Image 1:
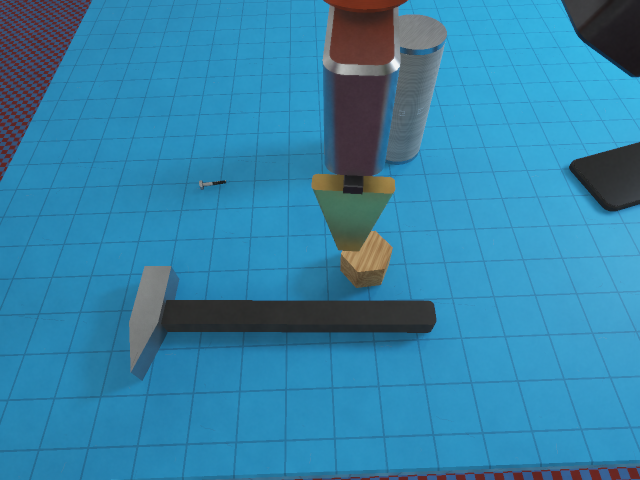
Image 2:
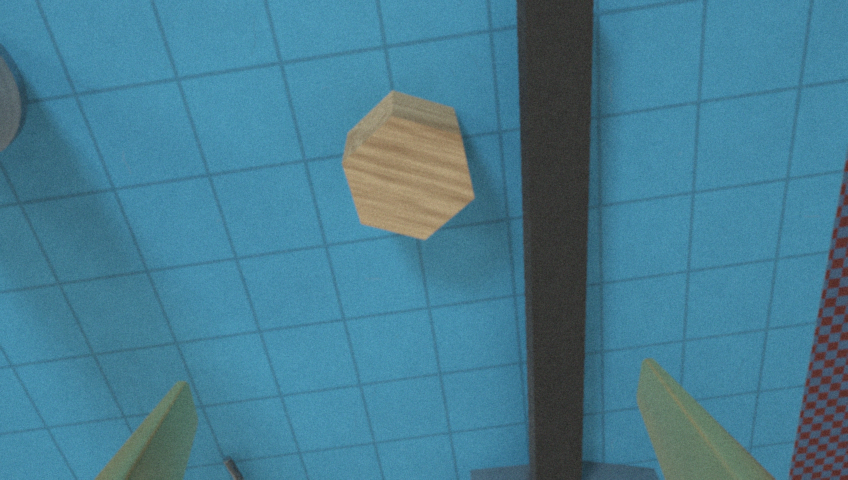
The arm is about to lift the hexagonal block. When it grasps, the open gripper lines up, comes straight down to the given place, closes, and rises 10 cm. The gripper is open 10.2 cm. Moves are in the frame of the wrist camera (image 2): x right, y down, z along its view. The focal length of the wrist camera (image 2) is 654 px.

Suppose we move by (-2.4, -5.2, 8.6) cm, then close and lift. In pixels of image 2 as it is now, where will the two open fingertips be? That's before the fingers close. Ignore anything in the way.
(210, 197) and (493, 185)

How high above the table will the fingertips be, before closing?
1.0 cm

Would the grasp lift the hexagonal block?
Yes

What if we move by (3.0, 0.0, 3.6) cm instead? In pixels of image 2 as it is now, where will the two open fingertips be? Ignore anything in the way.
(343, 369) and (702, 352)

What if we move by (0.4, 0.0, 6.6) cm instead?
(276, 351) and (585, 336)
